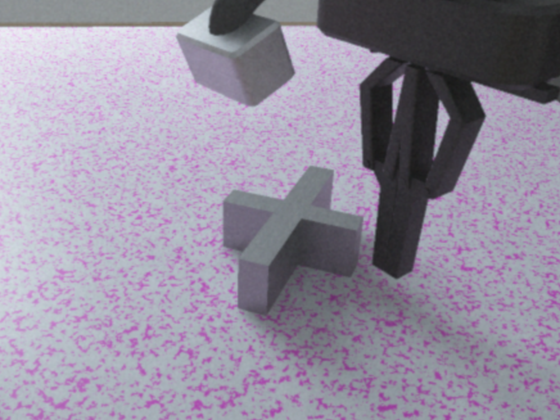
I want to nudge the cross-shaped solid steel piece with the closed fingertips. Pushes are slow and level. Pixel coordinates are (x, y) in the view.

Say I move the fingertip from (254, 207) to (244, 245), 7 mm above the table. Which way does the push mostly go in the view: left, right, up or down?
down

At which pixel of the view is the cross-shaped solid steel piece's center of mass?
(290, 232)

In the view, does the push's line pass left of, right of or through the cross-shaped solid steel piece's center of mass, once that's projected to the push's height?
Left of it

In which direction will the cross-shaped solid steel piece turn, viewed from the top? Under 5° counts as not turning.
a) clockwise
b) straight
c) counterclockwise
c
